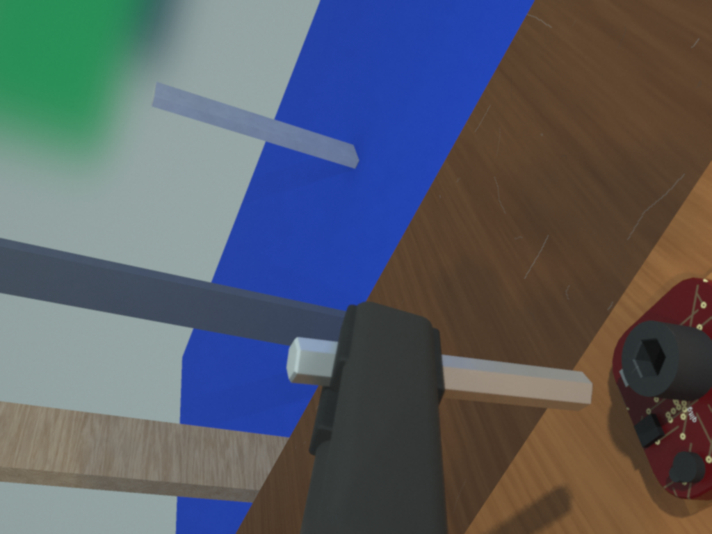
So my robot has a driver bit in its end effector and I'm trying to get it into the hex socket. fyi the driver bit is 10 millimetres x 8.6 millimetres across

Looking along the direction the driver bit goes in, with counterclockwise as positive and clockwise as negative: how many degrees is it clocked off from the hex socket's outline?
22°

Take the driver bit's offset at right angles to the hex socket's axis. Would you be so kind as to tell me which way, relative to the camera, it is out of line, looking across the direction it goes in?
Away from the camera

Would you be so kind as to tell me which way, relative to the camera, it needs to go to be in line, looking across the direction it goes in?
Toward the camera

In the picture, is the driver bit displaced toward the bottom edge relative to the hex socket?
Yes

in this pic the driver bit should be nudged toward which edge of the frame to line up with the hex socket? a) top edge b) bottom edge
a
